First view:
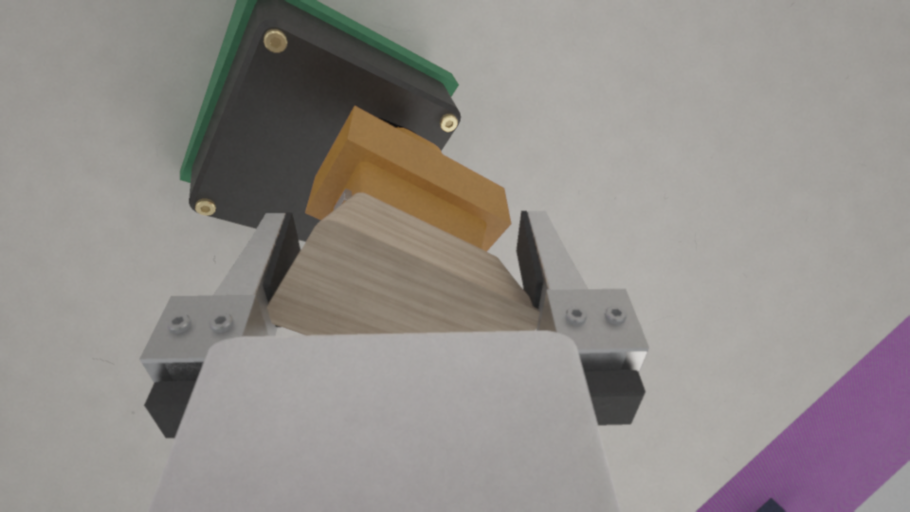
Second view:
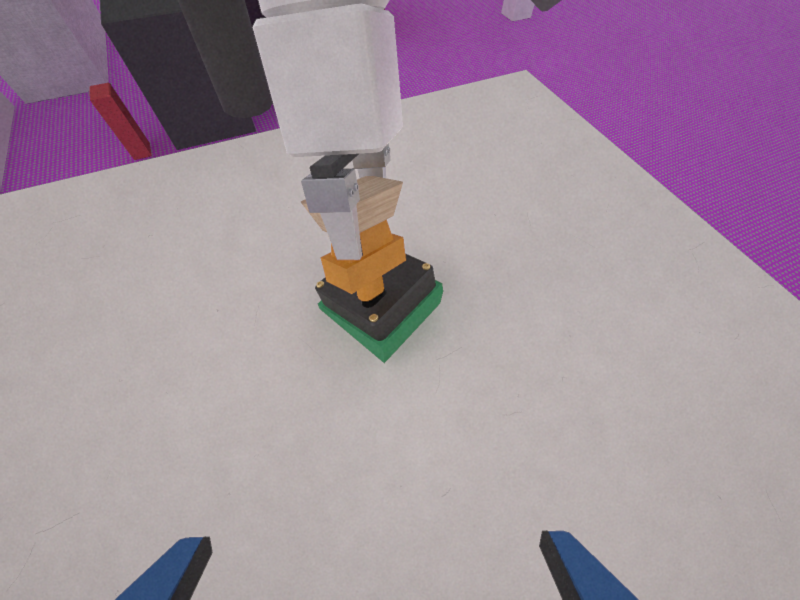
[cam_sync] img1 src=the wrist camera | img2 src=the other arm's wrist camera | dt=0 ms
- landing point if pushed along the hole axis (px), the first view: (405, 133)
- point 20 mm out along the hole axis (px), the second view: (367, 279)
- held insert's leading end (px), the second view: (371, 293)
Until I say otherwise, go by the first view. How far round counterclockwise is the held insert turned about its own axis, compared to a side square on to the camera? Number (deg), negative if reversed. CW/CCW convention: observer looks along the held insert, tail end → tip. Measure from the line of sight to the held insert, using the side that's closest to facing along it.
-28
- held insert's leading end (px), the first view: (412, 149)
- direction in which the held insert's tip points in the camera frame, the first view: [-0.05, -0.67, 0.74]
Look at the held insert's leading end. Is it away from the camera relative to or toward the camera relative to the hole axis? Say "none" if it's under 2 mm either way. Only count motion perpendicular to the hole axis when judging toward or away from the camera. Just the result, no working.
none
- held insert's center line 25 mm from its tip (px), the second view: (366, 264)
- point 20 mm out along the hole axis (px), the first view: (402, 171)
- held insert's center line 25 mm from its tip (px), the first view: (411, 191)
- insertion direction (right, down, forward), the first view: [-0.28, -0.68, 0.68]
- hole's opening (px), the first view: (390, 140)
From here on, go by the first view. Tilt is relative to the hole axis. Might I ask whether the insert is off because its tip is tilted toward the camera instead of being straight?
No
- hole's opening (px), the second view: (373, 296)
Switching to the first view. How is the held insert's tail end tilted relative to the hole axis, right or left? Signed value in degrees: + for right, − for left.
-13
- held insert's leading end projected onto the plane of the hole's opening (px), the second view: (374, 302)
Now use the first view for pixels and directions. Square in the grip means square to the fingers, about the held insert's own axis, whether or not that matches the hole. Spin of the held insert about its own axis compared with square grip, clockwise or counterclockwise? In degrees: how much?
32 degrees clockwise
